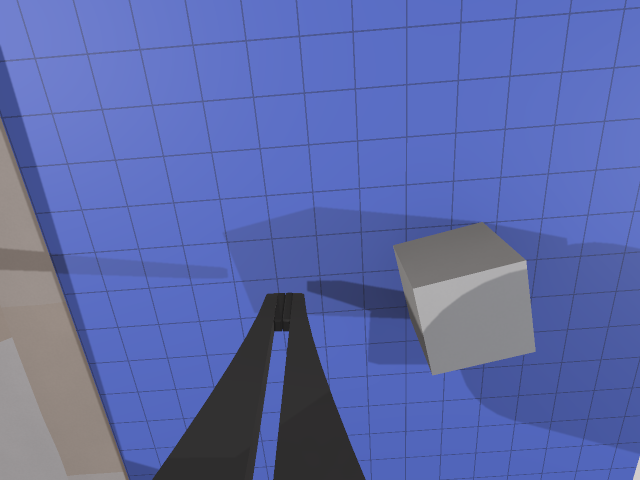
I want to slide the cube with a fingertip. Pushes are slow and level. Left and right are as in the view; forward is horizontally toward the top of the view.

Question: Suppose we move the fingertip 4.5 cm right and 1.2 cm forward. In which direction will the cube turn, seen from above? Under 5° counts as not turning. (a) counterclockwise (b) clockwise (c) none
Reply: b

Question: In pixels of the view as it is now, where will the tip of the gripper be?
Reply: (416, 267)

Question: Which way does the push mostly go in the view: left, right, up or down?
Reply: right
